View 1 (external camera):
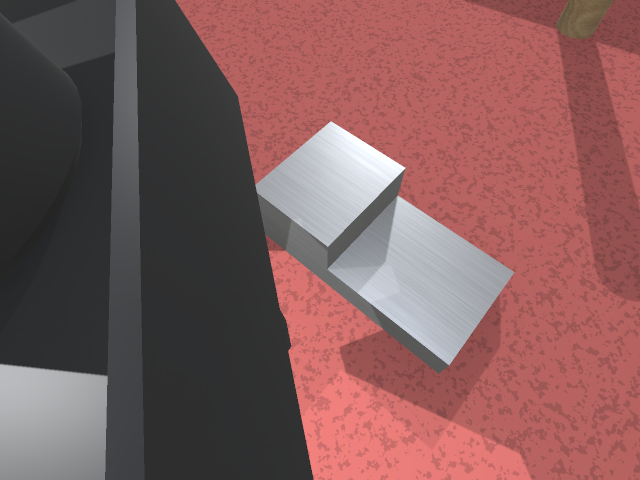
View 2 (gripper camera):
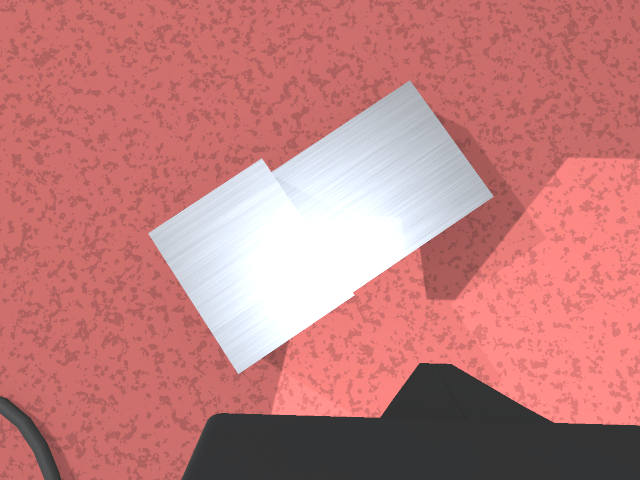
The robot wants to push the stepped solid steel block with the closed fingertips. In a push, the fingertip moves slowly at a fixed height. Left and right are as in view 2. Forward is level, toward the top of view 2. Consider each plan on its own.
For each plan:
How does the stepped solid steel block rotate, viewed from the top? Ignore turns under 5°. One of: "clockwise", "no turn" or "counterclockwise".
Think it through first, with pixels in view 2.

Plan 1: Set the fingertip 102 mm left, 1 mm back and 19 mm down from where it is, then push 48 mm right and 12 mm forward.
Center of mass: [307, 235]
Path: [158, 374] to [282, 342]
Looking along the push, its line passes 38 mm right of the center of mass.
Pushing on the right turns it counterclockwise.
Answer: counterclockwise

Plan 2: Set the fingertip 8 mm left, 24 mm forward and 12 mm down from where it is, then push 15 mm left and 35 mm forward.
Center of mass: [307, 235]
Path: [403, 310] to [361, 219]
Looking along the push, its line passes 21 mm right of the center of mass.
Pushing on the right turns it counterclockwise.
Answer: counterclockwise

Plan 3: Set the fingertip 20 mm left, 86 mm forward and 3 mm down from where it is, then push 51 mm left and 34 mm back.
Center of mass: [307, 235]
Path: [370, 143] to [230, 237]
Looking along the push, its line passes 14 mm right of the center of mass.
Pushing on the right turns it counterclockwise.
Answer: counterclockwise

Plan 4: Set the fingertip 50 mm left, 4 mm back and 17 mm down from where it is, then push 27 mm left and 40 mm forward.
Center of mass: [307, 235]
Path: [293, 386] to [223, 279]
Looking along the push, its line passes 37 mm left of the center of mass.
Pushing on the left turns it clockwise.
Answer: clockwise

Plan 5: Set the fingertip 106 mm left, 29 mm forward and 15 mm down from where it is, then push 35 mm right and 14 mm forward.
Center of mass: [307, 235]
Path: [146, 298] to [236, 263]
Looking along the push, its line passes 1 mm left of the center of mass.
That leaves almost no lever to turn it.
Answer: no turn

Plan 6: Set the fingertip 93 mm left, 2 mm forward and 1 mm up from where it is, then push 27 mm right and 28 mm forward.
Center of mass: [307, 235]
Path: [162, 378] to [240, 297]
Looking along the push, its line passes 1 mm left of the center of mass.
That leaves almost no lever to turn it.
Answer: no turn
